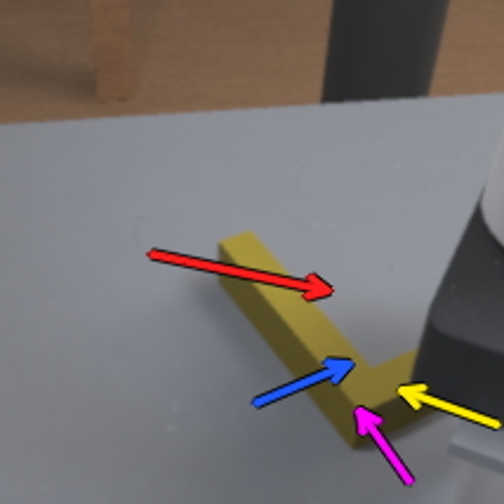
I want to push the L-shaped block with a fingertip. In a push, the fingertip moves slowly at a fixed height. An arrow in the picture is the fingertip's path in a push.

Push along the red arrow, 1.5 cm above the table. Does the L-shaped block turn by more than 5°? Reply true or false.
true
